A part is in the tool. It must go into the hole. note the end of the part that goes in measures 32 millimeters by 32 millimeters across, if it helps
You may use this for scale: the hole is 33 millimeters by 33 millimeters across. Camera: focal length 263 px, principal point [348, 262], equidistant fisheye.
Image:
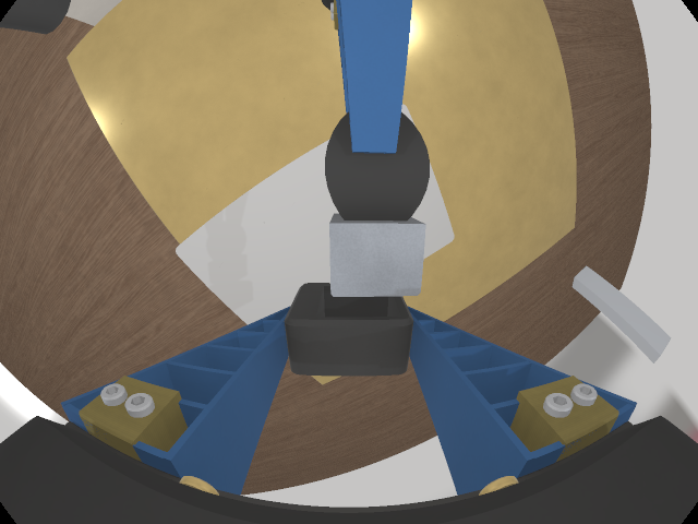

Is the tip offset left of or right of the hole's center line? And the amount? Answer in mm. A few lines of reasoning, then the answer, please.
Tip at [372, 281], hole at [357, 299]
Gap along the axis ≈ 10.5 mm
Pushed straight in, it lands at [371, 304]
Its miss has a component of 13.9 px right
Scale that way ≈ 2.31 px/mm
Offset = 13.9 / 2.31 = 6.0 mm
Answer: Right, 6.0 mm

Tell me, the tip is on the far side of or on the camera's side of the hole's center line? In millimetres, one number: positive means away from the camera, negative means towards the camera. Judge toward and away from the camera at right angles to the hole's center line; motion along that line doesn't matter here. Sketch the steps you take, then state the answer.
Tip at [372, 281], hole at [357, 299]
Gap along the axis ≈ 10.5 mm
Pushed straight in, it lands at [371, 304]
Its miss has a component of 5.2 px towards the camera
Scale that way ≈ 0.97 px/mm
Offset = 5.2 / 0.97 = 5.4 mm
Answer: -5.4

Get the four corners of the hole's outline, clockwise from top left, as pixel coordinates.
[323, 285], [389, 285], [401, 316], [316, 316]

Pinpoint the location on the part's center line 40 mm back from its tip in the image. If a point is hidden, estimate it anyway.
[374, 181]

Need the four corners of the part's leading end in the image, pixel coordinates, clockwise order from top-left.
[336, 270], [401, 270], [417, 295], [333, 296]

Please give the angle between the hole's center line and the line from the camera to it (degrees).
66°

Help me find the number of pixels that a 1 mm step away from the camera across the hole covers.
0.9

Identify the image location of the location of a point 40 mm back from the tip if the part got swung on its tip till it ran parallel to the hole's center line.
[374, 181]

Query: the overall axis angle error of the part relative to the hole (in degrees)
0°
